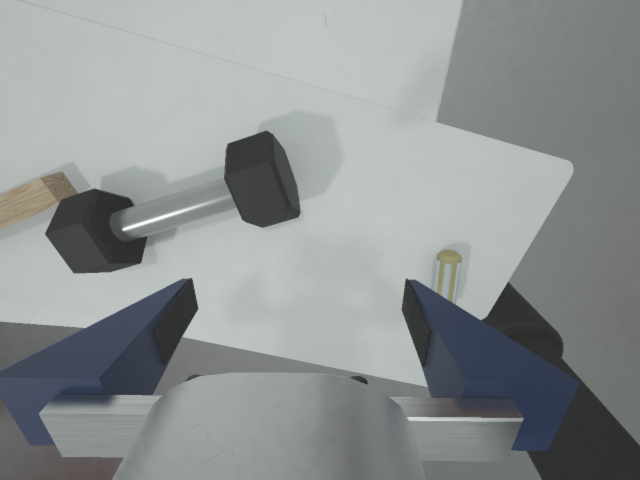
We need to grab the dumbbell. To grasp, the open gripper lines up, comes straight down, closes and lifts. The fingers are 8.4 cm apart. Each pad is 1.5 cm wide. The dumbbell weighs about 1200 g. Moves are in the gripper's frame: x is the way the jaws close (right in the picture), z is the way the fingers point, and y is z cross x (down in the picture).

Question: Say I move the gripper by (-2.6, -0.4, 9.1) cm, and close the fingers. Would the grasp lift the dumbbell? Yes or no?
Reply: No
